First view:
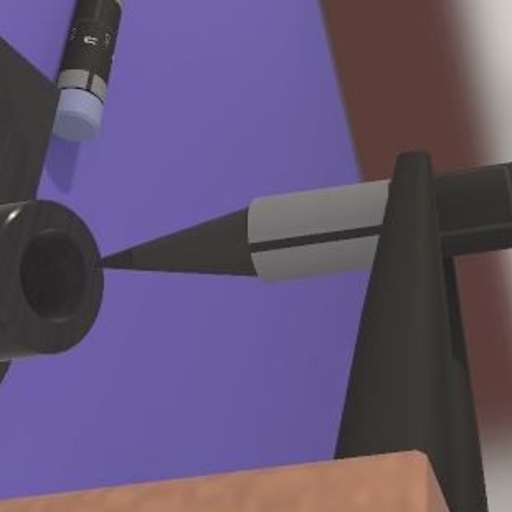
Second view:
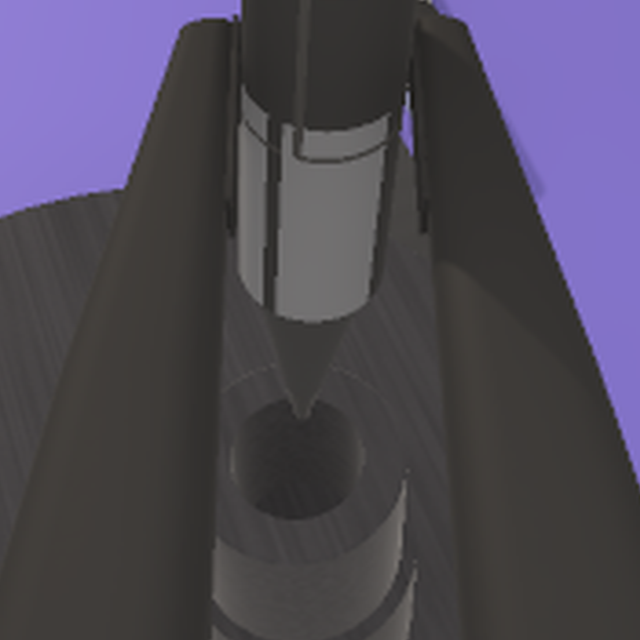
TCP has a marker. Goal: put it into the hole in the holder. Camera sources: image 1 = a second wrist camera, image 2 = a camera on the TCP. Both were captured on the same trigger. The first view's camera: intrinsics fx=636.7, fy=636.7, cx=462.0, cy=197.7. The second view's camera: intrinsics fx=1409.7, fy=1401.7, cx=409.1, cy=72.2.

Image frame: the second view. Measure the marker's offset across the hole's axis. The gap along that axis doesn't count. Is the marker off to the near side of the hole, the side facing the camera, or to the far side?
far
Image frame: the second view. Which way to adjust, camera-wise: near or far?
Near.
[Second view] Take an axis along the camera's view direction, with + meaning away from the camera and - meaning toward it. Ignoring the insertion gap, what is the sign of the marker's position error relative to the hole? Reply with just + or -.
+
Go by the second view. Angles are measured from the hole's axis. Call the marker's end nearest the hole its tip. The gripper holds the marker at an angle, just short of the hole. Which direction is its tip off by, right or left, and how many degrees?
Left, 3 degrees
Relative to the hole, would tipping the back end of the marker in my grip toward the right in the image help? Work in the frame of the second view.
No
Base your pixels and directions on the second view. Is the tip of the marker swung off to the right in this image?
No.
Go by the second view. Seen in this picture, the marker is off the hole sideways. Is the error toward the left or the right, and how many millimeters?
Toward the right, 1 mm
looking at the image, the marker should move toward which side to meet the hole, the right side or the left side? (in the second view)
the left side
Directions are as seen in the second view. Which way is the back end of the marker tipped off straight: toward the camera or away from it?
The back end is tipped away from the camera.
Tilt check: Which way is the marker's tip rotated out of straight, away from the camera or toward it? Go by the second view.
The tip is rotated 3° toward the camera.
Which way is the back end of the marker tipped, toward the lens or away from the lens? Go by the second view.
Away from the lens
